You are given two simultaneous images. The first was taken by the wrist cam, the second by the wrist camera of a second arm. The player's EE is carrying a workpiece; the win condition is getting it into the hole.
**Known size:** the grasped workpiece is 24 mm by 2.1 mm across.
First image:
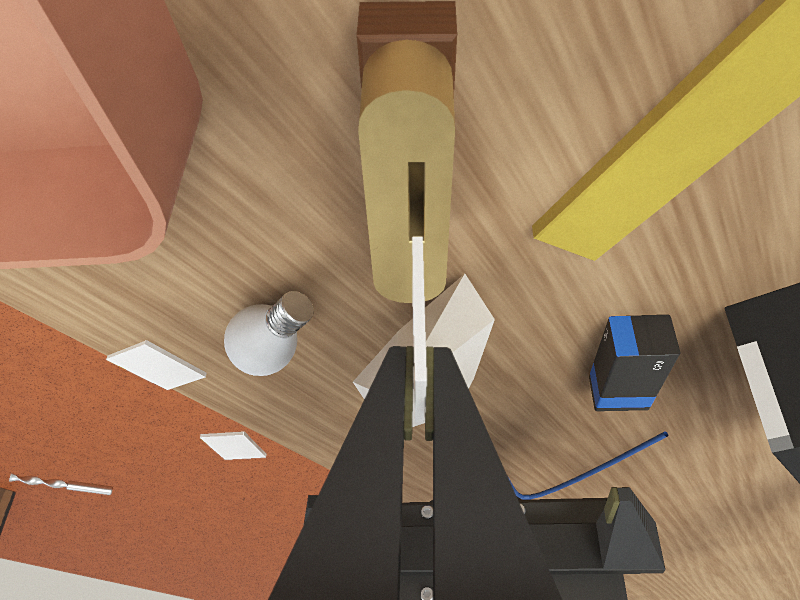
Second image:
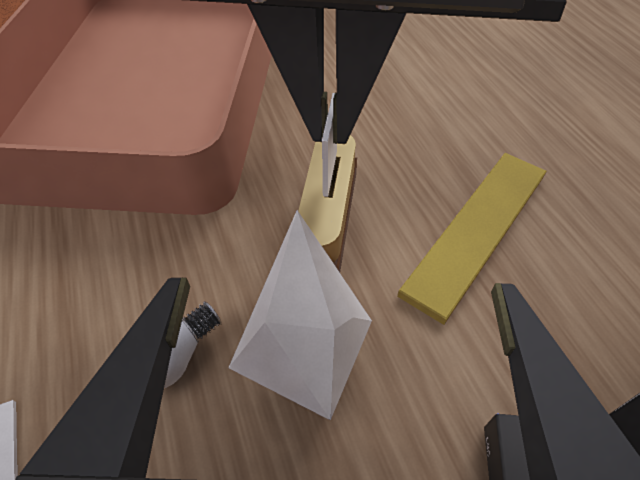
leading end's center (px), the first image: (417, 266)
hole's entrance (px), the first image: (416, 205)
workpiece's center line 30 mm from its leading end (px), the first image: (420, 393)
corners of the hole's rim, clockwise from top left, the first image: (408, 162), (424, 162), (423, 241), (409, 241)
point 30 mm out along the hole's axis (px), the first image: (416, 319)
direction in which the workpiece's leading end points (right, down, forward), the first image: [-0.01, -0.87, 0.49]
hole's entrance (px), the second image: (332, 176)
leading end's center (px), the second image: (330, 173)
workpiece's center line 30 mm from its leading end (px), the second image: (330, 120)
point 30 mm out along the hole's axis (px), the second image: (333, 121)
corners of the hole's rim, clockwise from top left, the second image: (333, 156), (340, 156), (332, 197), (324, 196)
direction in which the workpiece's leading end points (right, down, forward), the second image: [0.01, 0.51, 0.86]
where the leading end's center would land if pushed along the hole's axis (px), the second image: (330, 190)
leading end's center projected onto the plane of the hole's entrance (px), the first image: (417, 231)
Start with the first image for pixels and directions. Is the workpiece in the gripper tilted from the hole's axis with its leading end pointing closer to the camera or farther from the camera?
closer
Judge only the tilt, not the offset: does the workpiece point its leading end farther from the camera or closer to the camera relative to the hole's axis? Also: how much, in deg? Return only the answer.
closer, 5°
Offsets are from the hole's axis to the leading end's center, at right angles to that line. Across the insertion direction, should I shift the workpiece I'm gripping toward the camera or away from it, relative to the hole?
I should shift it toward the camera.
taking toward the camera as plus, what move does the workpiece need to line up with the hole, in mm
+8.8 mm
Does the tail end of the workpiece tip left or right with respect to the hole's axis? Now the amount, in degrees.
right, 1°
